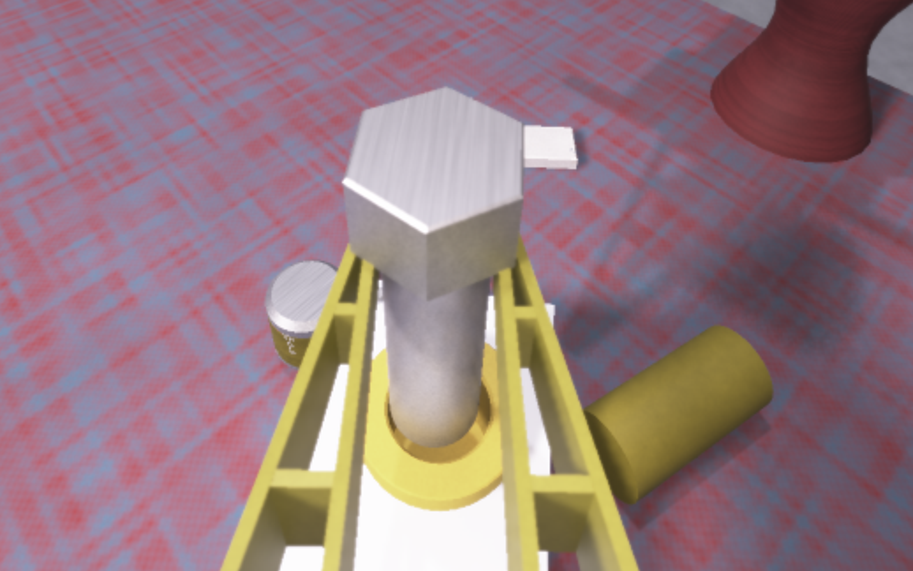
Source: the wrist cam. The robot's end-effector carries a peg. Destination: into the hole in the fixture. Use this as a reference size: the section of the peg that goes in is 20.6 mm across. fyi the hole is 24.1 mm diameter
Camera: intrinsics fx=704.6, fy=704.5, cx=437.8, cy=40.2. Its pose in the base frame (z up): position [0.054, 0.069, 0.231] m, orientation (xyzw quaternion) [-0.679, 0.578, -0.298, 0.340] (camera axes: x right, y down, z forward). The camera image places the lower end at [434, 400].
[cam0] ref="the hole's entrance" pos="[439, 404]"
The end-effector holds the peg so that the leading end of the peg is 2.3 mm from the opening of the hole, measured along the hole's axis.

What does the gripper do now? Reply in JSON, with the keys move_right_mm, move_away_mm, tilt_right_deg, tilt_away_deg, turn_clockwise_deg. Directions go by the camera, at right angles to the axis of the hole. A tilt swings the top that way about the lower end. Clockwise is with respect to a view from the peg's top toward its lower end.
{"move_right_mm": 1.2, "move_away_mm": 0.1, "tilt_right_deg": 0, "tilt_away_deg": 1, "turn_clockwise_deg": 0}

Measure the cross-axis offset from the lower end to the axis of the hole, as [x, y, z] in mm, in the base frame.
[0.2, -1.1, 0.0]

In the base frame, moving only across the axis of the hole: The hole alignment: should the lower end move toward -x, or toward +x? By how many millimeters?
0 mm

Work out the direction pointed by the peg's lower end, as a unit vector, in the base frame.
[0.02, 0.00, -1.00]

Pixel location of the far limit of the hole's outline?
[440, 355]

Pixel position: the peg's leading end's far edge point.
[435, 357]

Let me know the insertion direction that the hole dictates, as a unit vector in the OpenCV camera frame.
[-0.01, 0.81, 0.59]

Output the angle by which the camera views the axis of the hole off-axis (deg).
26°

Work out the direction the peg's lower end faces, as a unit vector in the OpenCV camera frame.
[-0.01, 0.79, 0.61]

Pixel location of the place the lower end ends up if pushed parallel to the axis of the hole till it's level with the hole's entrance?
[434, 405]

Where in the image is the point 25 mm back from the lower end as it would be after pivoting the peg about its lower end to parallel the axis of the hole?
[435, 339]
